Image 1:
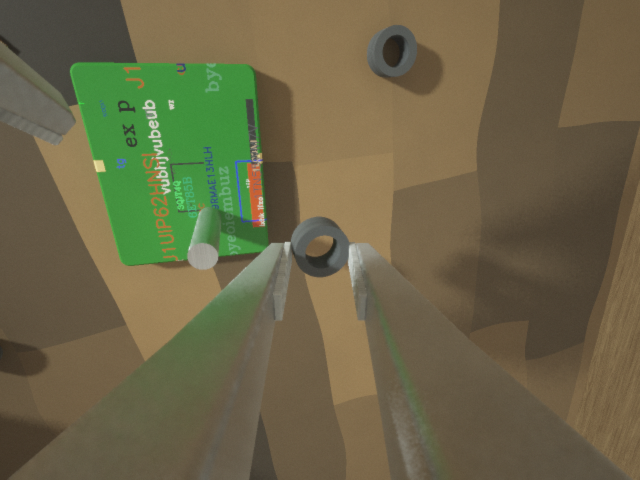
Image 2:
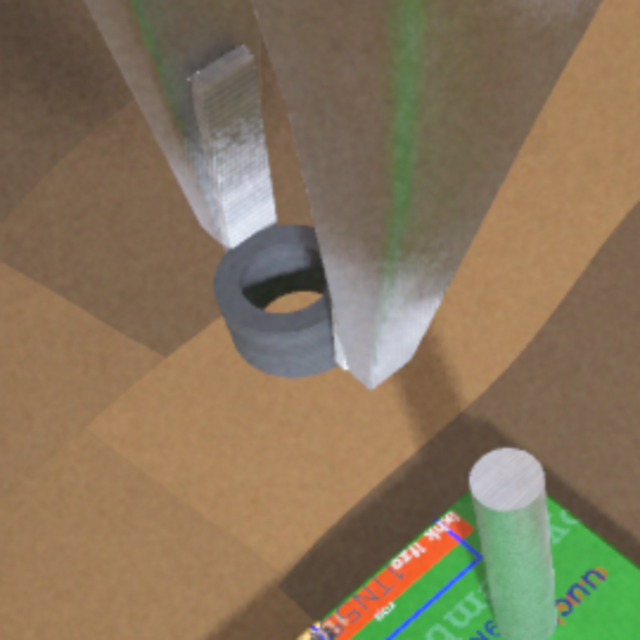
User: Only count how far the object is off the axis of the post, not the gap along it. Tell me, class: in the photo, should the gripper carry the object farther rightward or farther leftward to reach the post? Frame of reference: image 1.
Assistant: It should carry it farther leftward.
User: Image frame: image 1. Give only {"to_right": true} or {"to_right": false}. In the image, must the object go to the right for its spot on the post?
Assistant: {"to_right": false}
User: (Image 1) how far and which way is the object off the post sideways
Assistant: 39.2 mm right
